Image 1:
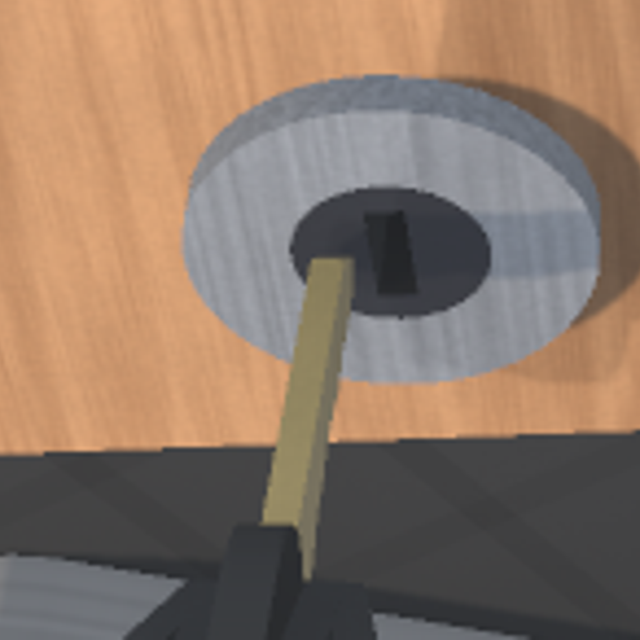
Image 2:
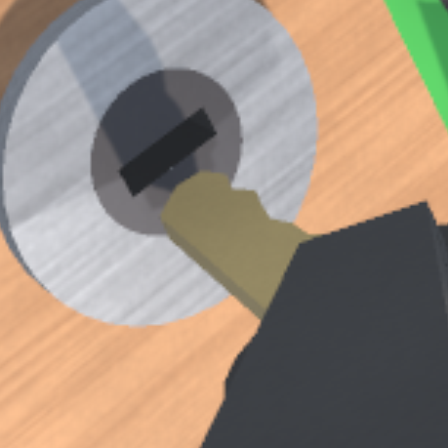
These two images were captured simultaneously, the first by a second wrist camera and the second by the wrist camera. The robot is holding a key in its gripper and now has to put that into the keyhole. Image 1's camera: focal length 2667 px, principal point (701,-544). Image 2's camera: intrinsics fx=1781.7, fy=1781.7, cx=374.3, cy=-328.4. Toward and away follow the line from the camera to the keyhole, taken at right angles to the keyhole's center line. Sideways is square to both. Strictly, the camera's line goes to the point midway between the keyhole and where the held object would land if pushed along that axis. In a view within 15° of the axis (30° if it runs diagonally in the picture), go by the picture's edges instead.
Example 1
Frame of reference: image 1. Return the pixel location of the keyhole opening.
(391,253)
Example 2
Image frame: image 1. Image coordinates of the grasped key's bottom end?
(336,269)
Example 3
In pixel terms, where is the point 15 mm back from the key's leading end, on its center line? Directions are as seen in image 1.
(306,441)
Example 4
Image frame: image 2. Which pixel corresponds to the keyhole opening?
(168,151)
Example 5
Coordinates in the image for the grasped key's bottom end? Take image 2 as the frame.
(193,189)
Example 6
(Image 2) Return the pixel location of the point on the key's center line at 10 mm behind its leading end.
(240,227)
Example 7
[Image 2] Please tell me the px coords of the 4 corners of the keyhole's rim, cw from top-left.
(117,170), (202,106), (217,133), (133,197)
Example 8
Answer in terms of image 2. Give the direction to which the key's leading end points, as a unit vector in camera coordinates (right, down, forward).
[-0.48, -0.06, 0.88]
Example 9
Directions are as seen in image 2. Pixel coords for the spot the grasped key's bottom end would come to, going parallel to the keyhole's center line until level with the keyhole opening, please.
(187,186)
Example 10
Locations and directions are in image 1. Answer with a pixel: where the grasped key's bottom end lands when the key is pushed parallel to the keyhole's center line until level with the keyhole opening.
(338,256)
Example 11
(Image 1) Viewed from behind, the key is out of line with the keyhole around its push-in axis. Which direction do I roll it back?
Counterclockwise
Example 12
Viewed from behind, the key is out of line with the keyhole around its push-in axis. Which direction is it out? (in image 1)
Clockwise
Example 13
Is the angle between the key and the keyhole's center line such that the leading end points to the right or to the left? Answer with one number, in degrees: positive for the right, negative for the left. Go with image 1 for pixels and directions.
2
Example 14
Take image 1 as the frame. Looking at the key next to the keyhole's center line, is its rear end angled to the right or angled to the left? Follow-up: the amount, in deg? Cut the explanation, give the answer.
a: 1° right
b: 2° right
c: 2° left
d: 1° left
c
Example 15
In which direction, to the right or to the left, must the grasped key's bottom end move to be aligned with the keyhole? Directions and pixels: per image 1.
Right
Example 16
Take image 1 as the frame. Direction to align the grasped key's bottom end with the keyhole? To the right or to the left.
Right
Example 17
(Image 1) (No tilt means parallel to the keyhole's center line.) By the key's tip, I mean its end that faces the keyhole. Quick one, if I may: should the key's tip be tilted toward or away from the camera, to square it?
Toward
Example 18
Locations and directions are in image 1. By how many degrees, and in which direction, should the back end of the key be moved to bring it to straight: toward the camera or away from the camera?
4°, away from the camera
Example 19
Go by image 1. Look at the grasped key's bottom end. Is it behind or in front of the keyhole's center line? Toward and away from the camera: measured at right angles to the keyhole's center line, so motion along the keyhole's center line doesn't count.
Behind
